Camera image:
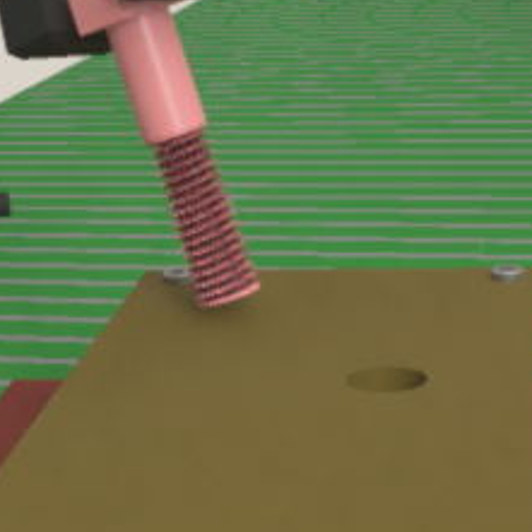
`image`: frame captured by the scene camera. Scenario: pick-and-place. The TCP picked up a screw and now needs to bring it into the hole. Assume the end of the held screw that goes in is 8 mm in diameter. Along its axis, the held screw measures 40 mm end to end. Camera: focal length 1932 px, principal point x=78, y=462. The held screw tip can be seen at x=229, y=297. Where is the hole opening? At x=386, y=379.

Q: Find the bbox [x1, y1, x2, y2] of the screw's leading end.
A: [199, 286, 260, 308]
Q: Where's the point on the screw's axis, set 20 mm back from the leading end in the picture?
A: x=176, y=137
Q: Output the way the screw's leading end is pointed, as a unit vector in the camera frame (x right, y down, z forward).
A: [0.33, 0.93, 0.17]
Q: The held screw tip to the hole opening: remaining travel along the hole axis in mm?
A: 2.1 mm
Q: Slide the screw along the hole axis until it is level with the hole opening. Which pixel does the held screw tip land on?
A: x=230, y=314
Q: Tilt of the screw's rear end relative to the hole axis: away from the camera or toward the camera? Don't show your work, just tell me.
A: Away
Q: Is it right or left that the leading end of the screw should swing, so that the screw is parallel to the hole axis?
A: Left
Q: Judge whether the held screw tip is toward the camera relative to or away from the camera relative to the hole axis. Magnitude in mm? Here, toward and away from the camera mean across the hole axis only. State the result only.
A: Away, 26.9 mm
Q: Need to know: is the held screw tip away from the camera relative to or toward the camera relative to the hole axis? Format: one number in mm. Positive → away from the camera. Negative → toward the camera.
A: 26.9
